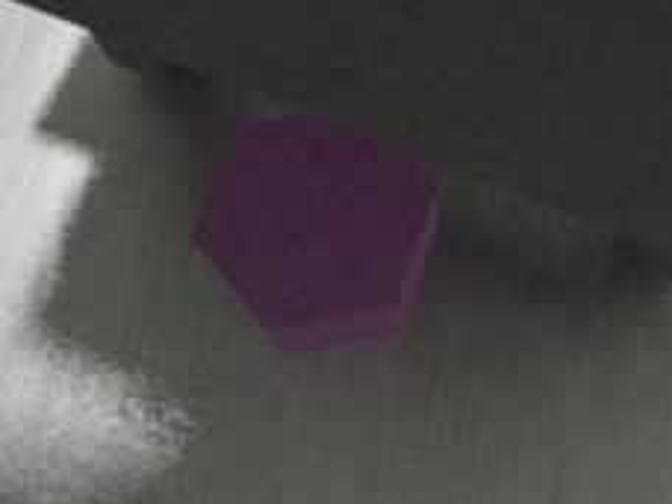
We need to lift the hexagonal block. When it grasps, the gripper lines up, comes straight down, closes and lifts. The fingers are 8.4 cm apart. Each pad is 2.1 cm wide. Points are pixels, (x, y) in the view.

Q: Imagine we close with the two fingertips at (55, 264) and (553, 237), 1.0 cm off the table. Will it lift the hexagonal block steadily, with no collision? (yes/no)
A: yes
